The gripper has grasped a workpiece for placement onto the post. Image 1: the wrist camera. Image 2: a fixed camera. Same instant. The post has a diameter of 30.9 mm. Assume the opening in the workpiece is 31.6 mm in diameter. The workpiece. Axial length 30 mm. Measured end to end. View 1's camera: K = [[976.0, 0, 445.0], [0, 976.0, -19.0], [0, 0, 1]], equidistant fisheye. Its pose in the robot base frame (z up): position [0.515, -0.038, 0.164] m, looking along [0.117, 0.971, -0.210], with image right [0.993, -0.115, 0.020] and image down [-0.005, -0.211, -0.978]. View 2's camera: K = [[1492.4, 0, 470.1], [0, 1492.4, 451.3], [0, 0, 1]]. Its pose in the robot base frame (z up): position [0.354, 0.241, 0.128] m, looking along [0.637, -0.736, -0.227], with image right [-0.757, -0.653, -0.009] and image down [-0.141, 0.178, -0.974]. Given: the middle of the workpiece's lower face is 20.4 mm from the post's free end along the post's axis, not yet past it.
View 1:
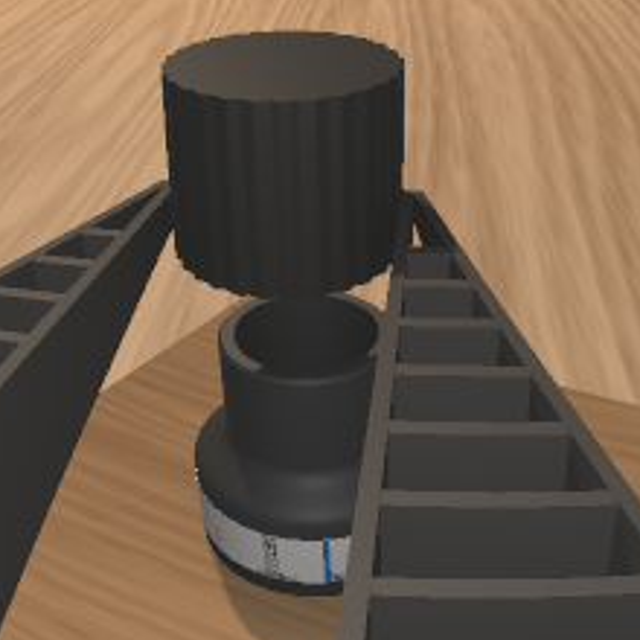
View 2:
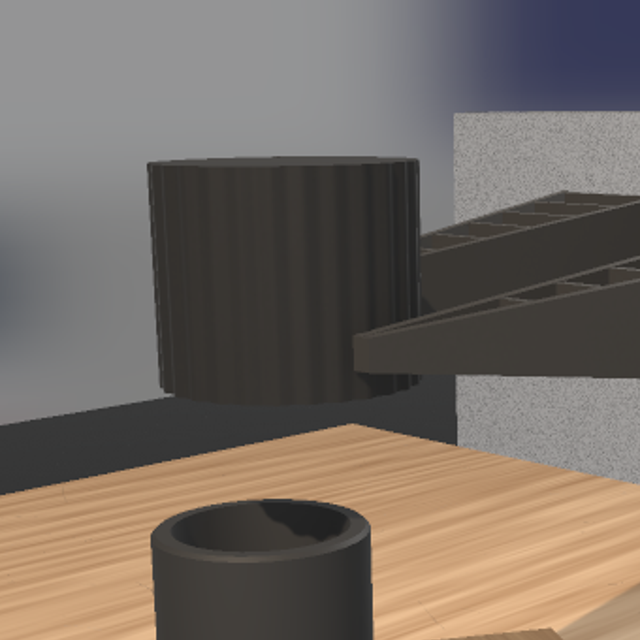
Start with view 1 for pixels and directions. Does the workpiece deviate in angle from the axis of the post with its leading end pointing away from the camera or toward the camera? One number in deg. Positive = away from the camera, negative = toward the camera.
0

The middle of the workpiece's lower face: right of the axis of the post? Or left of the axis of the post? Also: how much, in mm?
left, 2.2 mm

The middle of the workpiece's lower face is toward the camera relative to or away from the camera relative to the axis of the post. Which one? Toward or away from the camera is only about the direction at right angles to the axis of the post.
toward

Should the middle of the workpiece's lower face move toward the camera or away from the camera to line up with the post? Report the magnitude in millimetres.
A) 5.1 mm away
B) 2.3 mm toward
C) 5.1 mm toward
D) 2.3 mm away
A
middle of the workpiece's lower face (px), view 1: (288, 242)
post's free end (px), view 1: (306, 331)
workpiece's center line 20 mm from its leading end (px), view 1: (284, 125)
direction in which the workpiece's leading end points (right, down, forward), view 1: [-0.02, 0.98, 0.21]
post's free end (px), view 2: (261, 525)
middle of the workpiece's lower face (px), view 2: (292, 380)
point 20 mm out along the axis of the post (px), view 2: (255, 386)
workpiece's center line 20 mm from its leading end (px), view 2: (287, 236)
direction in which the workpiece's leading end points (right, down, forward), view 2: [0.01, 0.97, 0.23]
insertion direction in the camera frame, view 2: [0.01, 0.97, 0.23]
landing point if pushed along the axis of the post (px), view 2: (297, 520)
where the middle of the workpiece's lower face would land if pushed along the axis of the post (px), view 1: (294, 347)

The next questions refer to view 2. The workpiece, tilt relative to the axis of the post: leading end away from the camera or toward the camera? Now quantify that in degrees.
0°
